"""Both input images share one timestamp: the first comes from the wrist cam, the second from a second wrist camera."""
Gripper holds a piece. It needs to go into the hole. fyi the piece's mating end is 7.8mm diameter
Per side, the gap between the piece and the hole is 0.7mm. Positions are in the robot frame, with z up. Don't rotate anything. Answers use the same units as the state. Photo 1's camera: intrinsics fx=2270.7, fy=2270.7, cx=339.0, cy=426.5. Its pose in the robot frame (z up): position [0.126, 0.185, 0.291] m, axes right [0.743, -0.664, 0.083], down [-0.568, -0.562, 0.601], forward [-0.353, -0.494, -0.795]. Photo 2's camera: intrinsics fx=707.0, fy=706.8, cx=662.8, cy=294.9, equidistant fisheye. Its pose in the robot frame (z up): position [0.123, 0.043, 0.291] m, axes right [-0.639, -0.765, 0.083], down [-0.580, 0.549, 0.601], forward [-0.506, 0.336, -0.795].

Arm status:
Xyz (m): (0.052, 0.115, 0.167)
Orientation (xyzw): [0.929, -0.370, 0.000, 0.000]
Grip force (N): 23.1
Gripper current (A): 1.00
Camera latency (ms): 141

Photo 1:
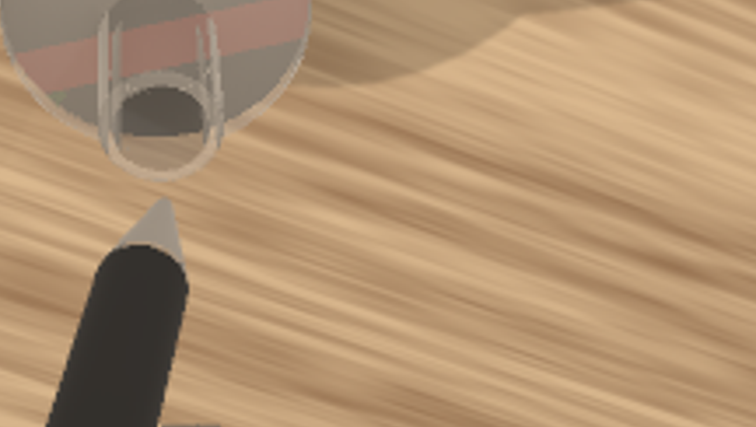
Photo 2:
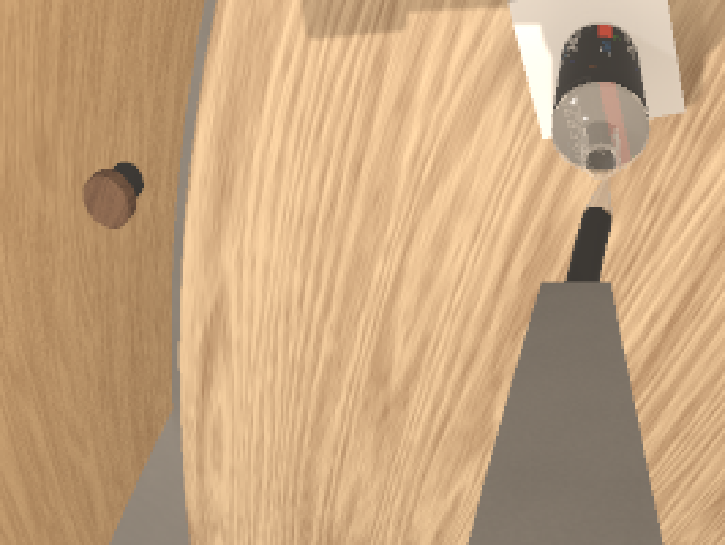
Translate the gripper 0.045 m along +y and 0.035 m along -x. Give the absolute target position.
(0.017, 0.160, 0.167)
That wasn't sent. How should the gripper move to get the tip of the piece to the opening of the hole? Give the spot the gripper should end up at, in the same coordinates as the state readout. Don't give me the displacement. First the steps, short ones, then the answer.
Now at (0.052, 0.115, 0.167)
Move by (0.001, 0.001, -0.012)
x: 0.052 + 0.001 = 0.053
y: 0.115 + 0.001 = 0.116
z: 0.167 - 0.012 = 0.155
Final answer: (0.053, 0.116, 0.155)
